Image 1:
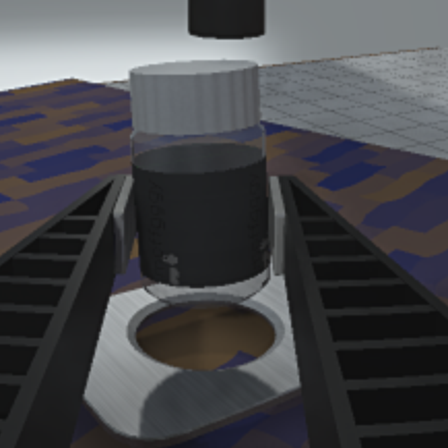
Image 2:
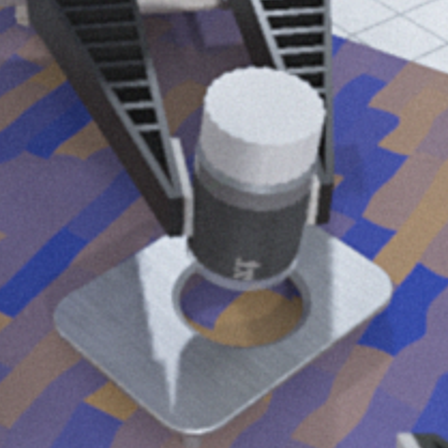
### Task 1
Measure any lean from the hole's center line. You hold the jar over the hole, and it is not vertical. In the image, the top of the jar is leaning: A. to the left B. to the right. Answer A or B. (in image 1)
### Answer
A
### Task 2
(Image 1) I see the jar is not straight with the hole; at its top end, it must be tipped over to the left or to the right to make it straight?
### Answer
It must be tipped to the right.
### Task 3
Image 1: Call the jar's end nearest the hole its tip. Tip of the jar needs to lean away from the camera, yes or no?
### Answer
Yes
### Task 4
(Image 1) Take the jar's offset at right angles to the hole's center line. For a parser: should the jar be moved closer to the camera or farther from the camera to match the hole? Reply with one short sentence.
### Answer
It should be moved farther from the camera.
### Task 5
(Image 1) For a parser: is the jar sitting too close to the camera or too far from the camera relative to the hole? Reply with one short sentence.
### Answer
It is too close to the camera.
